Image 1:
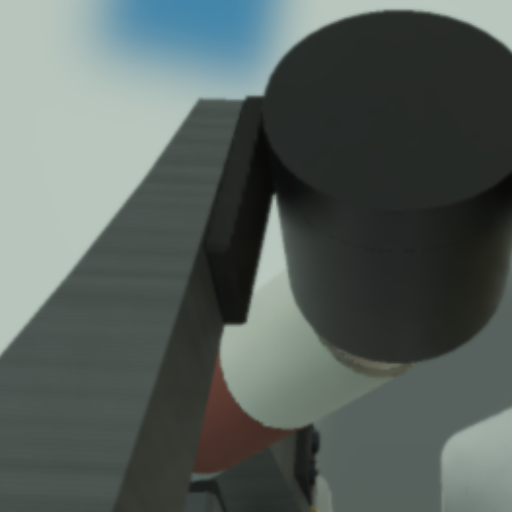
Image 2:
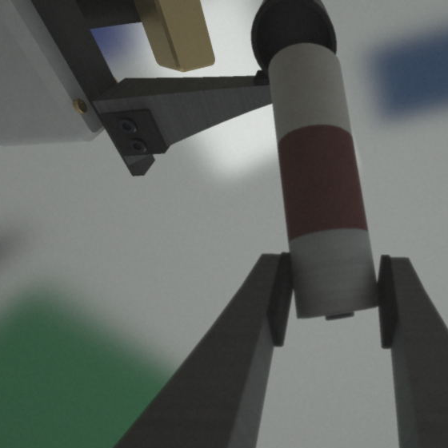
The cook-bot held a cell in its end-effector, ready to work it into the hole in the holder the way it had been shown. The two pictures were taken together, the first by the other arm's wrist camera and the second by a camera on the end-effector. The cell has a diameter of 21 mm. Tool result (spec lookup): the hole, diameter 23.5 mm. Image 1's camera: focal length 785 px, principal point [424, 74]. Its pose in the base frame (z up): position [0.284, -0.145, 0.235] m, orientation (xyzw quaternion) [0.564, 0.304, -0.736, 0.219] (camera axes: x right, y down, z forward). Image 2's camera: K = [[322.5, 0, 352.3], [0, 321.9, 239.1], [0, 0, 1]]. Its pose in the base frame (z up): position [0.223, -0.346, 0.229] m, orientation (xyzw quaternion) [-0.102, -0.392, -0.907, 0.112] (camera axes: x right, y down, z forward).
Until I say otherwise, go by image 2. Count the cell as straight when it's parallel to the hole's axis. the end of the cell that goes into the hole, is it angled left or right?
left
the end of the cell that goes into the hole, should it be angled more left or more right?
right
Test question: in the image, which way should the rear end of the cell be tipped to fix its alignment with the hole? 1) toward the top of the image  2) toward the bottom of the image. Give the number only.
1
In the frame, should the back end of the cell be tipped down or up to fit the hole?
up
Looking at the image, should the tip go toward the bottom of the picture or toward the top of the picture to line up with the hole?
Up
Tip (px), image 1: [371, 298]
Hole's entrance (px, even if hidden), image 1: [398, 259]
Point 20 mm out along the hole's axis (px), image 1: [397, 339]
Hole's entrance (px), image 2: [294, 45]
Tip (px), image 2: [305, 70]
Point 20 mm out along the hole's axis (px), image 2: [294, 63]
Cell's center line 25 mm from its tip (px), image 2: [316, 148]
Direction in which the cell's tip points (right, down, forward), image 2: [-0.15, -0.97, 0.20]
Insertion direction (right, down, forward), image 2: [-0.13, -0.68, 0.73]
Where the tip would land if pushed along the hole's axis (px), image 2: [304, 58]
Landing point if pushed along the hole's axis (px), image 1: [369, 241]
